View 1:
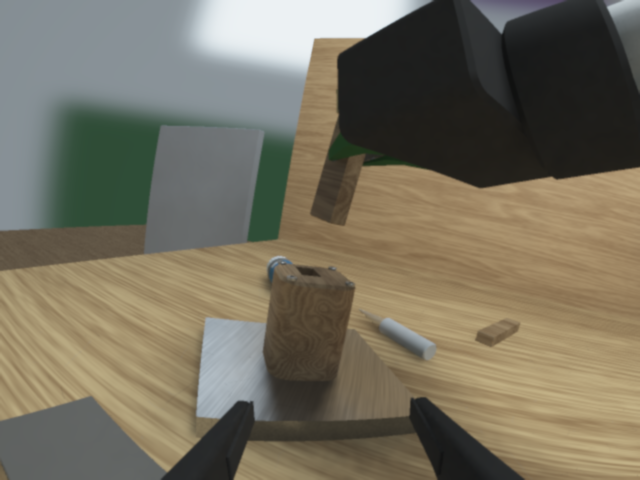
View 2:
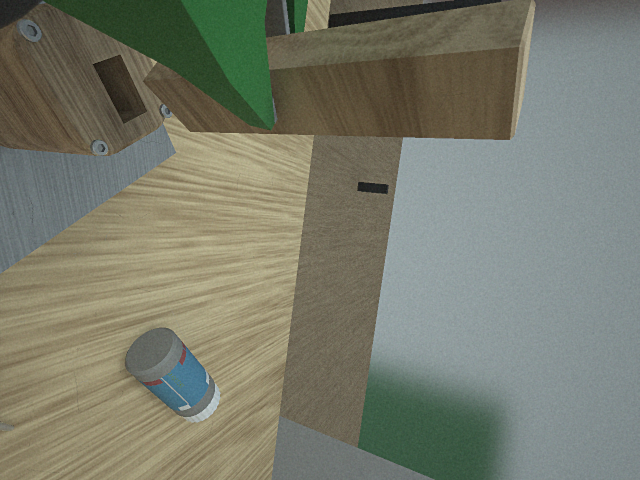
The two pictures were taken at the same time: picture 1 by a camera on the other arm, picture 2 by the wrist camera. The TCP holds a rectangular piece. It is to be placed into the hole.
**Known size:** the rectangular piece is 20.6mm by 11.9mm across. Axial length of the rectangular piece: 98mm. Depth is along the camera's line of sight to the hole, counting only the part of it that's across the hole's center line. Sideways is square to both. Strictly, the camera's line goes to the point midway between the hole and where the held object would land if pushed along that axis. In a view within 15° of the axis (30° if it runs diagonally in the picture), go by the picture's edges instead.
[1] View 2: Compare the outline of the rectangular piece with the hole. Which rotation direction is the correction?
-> Clockwise

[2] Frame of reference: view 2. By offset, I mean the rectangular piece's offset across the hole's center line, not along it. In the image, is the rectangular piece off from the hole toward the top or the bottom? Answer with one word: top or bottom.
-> bottom

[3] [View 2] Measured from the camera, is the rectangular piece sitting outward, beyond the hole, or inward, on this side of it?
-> Inward

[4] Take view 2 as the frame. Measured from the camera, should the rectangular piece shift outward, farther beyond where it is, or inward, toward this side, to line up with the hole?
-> Outward

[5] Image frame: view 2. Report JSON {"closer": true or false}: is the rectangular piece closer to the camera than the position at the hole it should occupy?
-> {"closer": true}

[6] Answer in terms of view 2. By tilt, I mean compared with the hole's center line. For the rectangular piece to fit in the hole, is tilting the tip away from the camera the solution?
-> No

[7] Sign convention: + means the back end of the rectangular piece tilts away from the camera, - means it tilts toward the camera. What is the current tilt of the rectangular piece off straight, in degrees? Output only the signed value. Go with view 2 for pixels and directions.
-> -6
